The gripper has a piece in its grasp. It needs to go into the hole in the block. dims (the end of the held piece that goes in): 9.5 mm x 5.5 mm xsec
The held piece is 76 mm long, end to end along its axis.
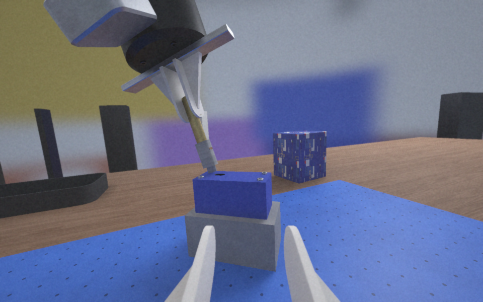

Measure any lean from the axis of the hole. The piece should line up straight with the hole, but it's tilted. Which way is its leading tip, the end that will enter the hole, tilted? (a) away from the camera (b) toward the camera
b
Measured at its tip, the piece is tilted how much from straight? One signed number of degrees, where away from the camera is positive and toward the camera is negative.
-9.5°
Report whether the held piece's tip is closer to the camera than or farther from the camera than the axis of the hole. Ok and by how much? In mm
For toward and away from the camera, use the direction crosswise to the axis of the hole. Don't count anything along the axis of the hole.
Hard to tell from this view: probably between 2.0 mm farther and 17.0 mm farther. I'd look again from closer, or from another side.
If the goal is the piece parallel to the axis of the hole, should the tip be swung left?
yes
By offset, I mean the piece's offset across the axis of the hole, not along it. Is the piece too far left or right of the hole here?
left
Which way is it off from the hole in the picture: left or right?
Left
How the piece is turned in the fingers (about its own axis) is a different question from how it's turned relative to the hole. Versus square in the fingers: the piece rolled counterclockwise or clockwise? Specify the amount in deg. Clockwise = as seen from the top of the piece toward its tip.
Unclear from this view: probably between 29.0° clockwise and 18.0° counterclockwise. I'd look again from closer, or from another side.
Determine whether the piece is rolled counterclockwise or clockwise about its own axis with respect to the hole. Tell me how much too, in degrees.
Hard to tell from this view: probably between 48.0° clockwise and 1.0° clockwise. I'd look again from closer, or from another side.
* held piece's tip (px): (212, 172)
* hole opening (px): (219, 174)
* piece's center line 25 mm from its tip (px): (204, 147)
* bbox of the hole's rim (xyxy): [214, 173, 224, 175]
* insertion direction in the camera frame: [0.05, 0.99, 0.15]
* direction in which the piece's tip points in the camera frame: [0.33, 0.94, 0.03]
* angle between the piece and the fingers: 0.0°
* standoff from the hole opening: 1.8 mm
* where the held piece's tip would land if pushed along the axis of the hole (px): (212, 173)
